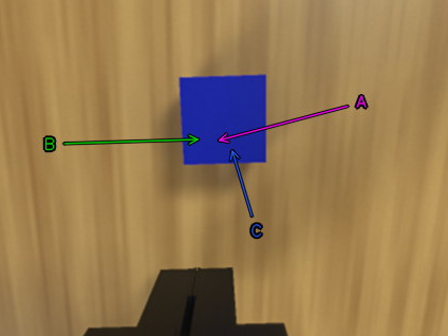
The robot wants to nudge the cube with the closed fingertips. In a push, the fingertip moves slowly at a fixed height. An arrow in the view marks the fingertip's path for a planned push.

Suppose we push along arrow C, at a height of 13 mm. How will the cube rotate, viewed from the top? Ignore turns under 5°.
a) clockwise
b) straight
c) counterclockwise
b
